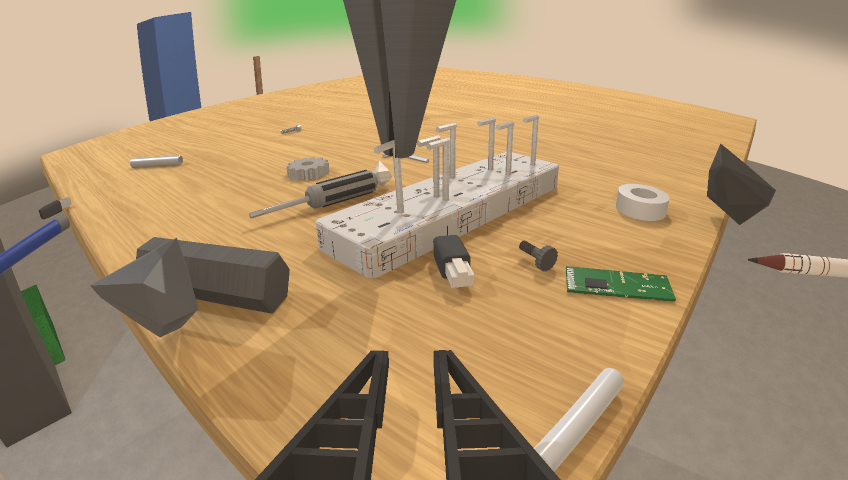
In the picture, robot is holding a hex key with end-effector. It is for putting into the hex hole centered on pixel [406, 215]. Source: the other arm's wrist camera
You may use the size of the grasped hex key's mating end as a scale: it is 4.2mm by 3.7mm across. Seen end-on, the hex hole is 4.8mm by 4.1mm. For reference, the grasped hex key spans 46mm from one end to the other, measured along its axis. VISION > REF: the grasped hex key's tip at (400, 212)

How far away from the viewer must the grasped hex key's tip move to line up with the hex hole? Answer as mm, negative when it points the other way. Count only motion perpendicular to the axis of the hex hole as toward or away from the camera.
-1.9

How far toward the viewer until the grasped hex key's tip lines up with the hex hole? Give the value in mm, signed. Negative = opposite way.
+1.9

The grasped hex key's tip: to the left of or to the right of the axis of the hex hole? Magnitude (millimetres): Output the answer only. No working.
left, 3.4 mm

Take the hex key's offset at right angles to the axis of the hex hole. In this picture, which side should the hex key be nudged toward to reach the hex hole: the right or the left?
It should be nudged toward the right.

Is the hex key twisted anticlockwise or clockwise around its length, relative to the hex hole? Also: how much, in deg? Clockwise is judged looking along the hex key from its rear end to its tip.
Unclear from this view: somewhere between 39° clockwise and 27° anticlockwise. A closer look or another angle would help.
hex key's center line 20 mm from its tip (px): (398, 181)
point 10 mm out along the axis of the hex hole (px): (406, 200)
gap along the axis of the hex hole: 1.3 mm
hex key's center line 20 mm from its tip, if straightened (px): (399, 181)
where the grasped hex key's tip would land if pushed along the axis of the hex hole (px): (400, 214)
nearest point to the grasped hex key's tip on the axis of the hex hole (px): (406, 213)
